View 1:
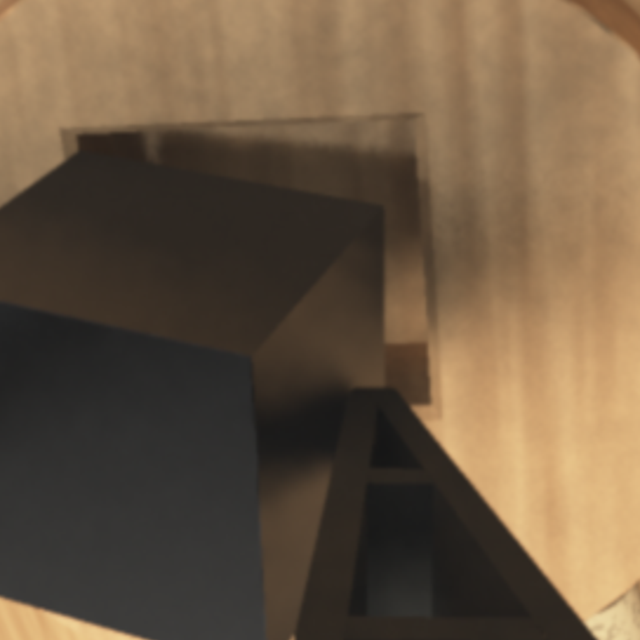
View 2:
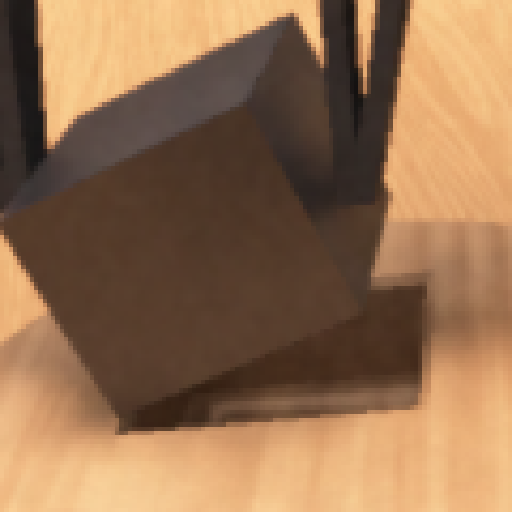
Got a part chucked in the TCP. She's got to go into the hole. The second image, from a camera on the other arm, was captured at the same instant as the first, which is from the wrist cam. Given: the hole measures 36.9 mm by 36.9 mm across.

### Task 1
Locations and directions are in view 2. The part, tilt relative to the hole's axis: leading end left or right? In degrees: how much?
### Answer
20° right

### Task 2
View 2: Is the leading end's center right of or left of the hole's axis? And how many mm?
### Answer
2.1 mm left

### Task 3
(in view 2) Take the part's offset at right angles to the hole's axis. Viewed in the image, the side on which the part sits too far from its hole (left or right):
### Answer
Left

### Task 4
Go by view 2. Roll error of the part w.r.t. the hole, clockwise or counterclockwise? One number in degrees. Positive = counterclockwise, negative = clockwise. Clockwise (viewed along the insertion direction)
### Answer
-3
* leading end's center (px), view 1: (234, 321)
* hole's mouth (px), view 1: (260, 280)
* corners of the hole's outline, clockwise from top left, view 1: (72, 138), (414, 123), (431, 411), (119, 424)
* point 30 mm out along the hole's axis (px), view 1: (223, 438)
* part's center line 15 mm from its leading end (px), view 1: (164, 397)
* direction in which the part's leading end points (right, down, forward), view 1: [0.34, -0.39, 0.86]
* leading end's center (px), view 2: (260, 301)
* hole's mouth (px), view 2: (284, 347)
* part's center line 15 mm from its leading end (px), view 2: (204, 205)
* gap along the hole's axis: 7.3 mm
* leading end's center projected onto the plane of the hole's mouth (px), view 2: (269, 351)
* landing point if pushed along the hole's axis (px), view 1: (243, 288)
